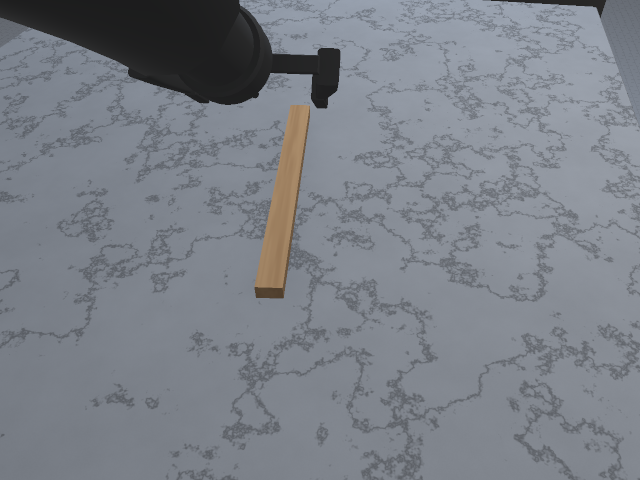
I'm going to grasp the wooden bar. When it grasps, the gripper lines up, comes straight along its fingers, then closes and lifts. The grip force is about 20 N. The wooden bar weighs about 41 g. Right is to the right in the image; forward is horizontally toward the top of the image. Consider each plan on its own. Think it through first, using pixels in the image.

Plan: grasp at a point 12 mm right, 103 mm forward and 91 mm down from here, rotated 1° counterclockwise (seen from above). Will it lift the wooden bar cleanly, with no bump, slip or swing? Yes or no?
Open fingertips: (248, 121) and (330, 125)
Their height above the table: 10 mm
Way in: clear.
The fingers overlap it by 13 mm from their tips.
Width at the pads: 22 mm
Once gripped, the pads press on it about 5° from head-on.
Weight: about 41 g
Center of mass: (287, 184)
The pads can hold that.
Answer: Yes

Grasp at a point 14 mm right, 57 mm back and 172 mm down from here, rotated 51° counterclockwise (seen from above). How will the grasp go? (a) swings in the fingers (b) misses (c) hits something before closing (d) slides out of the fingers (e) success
Open fingertips: (253, 315) and (322, 266)
Their height above the table: -71 mm
Way in: a finger hits the table at (414, 263).
Answer: c

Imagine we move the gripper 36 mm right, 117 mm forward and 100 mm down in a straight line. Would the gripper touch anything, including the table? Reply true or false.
Path of the gripper's tip: (262, 93) to (312, 123)
Height above the table: 101 mm to 2 mm
After 150 mm, a finger hits the table at (358, 133).
Answer: true
